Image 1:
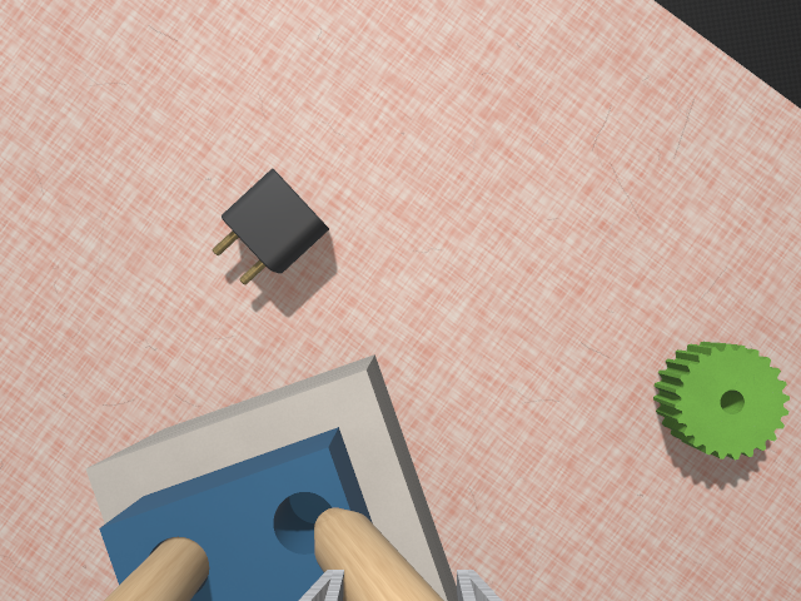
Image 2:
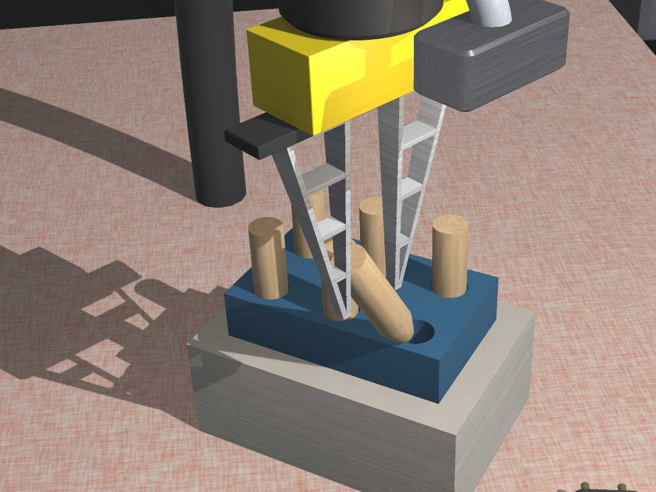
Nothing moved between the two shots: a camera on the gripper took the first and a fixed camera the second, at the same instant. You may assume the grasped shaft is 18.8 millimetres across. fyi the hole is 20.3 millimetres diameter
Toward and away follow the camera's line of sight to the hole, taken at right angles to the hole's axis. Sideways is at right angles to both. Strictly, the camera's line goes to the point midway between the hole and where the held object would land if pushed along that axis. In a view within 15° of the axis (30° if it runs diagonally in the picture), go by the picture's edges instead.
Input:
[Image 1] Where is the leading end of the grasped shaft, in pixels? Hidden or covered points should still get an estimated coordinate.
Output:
[331, 525]
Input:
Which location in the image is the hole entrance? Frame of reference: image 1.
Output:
[304, 523]
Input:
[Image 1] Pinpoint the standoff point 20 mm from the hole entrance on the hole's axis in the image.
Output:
[291, 551]
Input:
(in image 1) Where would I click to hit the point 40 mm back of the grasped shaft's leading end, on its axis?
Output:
[387, 598]
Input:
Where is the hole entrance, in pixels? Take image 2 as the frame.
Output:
[414, 331]
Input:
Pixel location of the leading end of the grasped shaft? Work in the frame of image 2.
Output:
[403, 333]
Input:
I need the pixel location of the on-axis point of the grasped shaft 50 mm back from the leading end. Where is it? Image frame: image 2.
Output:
[361, 278]
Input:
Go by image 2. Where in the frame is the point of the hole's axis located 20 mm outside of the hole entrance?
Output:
[414, 300]
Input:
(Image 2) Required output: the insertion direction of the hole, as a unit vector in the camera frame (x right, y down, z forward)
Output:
[0.04, 0.83, 0.55]
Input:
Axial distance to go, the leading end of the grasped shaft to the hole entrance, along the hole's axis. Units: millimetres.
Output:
4.5 mm
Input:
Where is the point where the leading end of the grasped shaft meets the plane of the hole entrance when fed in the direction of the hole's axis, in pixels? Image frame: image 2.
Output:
[403, 340]
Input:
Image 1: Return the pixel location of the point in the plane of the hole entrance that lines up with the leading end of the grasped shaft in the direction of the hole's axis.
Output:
[333, 519]
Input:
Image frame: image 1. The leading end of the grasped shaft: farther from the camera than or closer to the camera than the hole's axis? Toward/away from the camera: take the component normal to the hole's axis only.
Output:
Closer
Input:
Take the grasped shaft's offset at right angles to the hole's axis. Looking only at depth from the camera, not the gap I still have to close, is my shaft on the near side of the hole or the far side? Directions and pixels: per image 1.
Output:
It's on the near side.
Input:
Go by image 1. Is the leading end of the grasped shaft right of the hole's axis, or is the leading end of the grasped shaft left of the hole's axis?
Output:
Right
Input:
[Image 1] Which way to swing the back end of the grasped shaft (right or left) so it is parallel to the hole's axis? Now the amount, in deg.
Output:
Left, 28°
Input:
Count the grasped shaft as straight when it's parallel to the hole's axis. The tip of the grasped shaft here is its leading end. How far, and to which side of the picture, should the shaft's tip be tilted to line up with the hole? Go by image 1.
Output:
28° to the right
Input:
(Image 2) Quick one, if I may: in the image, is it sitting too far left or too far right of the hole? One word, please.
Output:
left
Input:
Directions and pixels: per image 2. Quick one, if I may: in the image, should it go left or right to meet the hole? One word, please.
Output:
right
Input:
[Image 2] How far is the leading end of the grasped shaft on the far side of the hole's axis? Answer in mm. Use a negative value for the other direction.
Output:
-7.3
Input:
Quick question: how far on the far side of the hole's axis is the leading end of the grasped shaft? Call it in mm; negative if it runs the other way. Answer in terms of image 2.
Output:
-7.3
